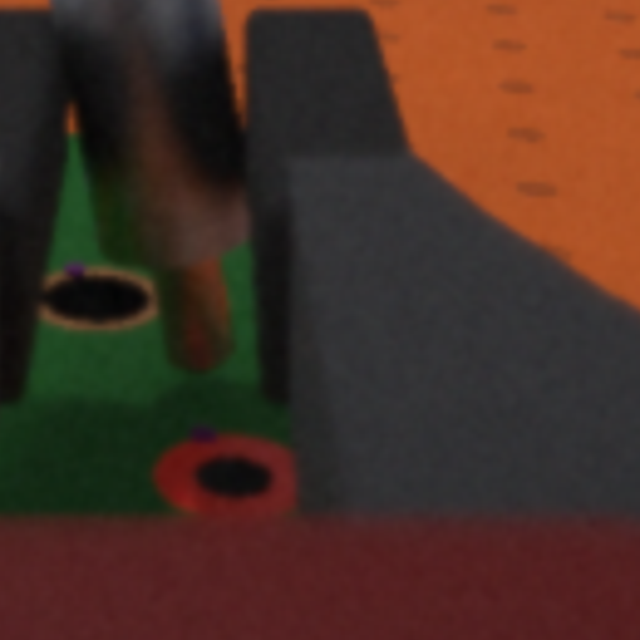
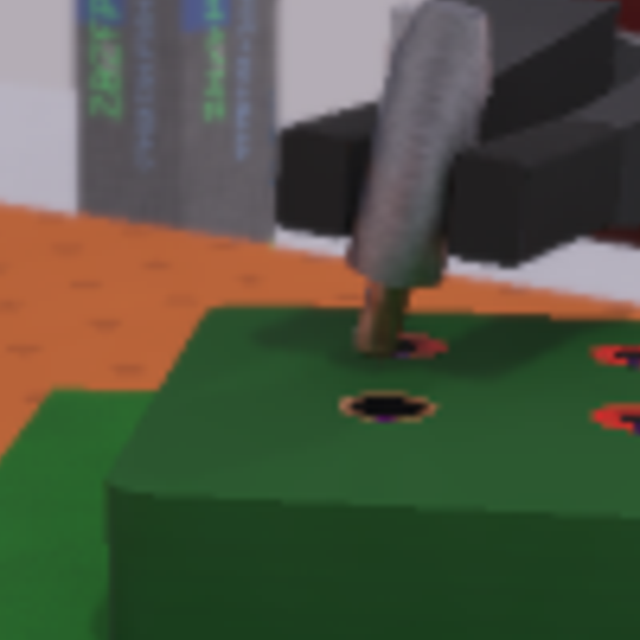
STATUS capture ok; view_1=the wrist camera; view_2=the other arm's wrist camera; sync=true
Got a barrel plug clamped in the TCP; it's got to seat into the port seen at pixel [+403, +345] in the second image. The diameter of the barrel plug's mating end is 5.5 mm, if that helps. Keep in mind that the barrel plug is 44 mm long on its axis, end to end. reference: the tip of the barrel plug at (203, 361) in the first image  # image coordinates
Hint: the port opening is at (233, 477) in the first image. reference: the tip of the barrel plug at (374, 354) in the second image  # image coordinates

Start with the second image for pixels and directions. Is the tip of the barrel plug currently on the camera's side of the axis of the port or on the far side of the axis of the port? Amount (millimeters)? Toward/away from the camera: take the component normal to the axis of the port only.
camera's side, 12.7 mm

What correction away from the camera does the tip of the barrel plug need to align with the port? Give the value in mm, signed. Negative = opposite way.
12.7

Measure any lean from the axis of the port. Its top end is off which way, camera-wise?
Toward the camera.

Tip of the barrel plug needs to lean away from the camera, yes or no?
No

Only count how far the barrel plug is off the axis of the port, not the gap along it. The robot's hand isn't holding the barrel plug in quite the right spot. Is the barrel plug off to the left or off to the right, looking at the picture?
It's off to the left.

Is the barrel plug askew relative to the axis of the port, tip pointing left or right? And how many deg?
left, 11 degrees
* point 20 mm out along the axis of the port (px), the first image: (245, 213)
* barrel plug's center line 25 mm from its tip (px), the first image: (146, 59)
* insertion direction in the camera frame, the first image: [-0.04, 0.98, 0.21]
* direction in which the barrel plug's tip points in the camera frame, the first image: [0.17, 0.96, 0.22]
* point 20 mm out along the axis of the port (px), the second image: (407, 192)
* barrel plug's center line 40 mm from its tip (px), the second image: (446, 41)
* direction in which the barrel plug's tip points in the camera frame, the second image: [-0.21, 0.91, 0.36]
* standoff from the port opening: 2.1 mm
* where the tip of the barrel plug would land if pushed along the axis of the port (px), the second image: (373, 370)
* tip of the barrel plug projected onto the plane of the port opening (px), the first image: (202, 386)
